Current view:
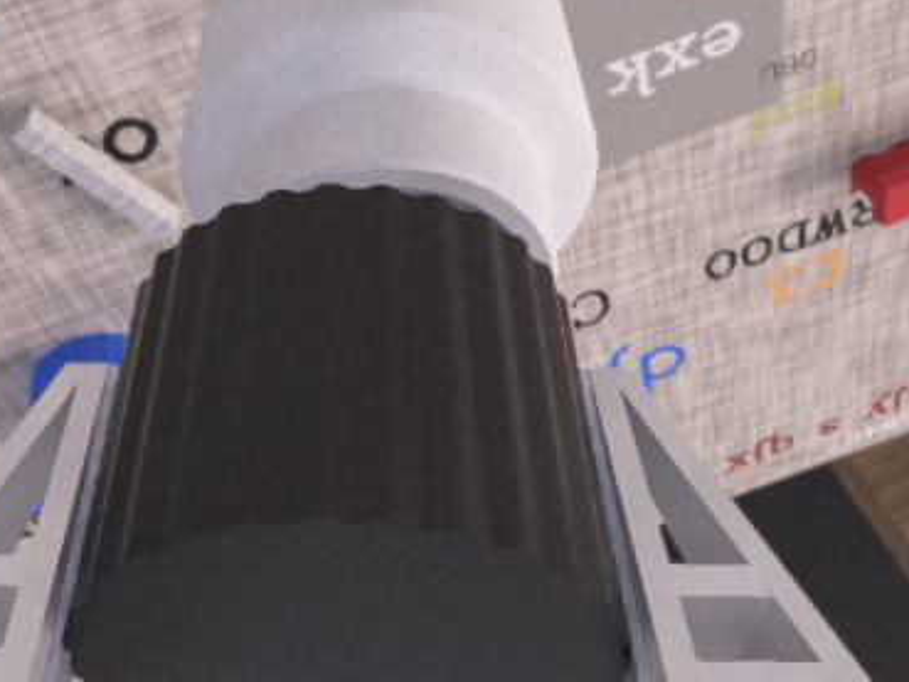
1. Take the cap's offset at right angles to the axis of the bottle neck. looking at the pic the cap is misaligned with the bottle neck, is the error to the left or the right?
to the left
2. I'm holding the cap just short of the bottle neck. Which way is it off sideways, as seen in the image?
Left.
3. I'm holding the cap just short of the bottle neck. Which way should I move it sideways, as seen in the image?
Right.
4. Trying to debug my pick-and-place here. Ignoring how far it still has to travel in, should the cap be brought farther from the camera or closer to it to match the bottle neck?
Farther
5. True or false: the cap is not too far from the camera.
True
